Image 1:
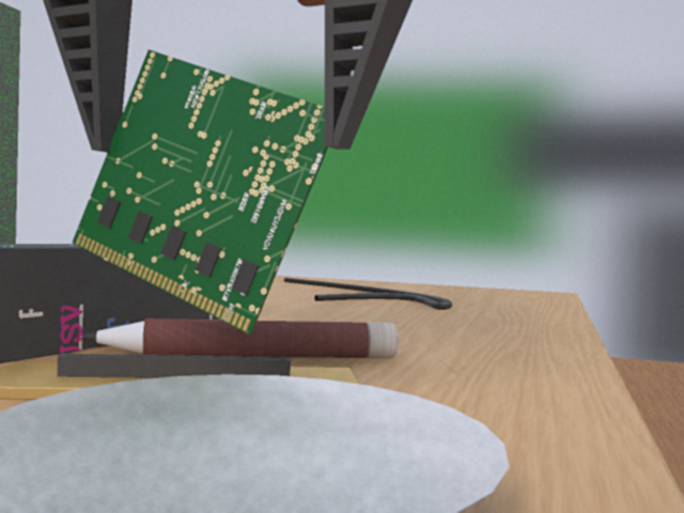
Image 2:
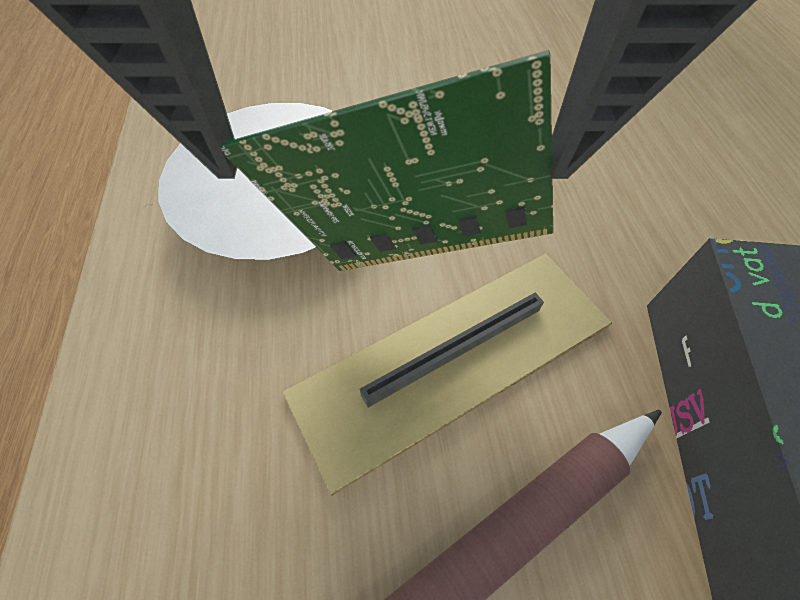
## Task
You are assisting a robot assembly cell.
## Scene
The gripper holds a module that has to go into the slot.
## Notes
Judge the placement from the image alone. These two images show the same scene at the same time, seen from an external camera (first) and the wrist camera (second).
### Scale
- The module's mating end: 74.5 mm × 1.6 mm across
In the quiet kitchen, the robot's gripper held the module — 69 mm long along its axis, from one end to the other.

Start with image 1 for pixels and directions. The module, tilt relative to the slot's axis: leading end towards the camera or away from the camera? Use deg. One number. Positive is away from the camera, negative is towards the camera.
5.1
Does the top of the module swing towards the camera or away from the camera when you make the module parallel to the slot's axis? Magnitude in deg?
5.1 degrees away
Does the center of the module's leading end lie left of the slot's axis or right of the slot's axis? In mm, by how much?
7.5 mm left
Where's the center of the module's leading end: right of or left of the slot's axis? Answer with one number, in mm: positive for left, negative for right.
7.5
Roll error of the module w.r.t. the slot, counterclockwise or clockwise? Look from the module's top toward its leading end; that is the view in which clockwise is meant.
clockwise
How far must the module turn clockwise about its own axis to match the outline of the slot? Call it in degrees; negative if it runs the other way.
-30.3
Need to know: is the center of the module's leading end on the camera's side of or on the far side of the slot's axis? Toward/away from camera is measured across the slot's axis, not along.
camera's side
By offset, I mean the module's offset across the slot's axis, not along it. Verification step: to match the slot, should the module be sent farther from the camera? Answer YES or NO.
YES
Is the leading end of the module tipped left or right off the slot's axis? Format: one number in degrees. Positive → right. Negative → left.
-19.6
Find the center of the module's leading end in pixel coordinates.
(155, 285)
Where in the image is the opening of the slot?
(177, 356)
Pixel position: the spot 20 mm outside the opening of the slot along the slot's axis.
(178, 299)
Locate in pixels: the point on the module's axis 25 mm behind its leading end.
(185, 211)
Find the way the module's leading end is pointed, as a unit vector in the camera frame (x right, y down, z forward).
[-0.38, 0.92, 0.04]
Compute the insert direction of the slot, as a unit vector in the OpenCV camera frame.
[-0.04, 1.00, 0.04]
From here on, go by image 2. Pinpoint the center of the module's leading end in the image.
(439, 251)
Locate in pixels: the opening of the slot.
(457, 342)
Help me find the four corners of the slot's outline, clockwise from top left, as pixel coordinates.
(369, 388), (532, 298), (535, 302), (372, 393)
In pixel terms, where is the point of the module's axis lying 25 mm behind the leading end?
(420, 213)
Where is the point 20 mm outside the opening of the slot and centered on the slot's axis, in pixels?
(464, 316)
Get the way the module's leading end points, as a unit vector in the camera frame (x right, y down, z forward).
[0.31, 0.38, 0.87]
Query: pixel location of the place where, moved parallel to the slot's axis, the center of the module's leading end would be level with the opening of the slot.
(433, 292)
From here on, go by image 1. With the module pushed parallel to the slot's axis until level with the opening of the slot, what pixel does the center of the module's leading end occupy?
(153, 370)
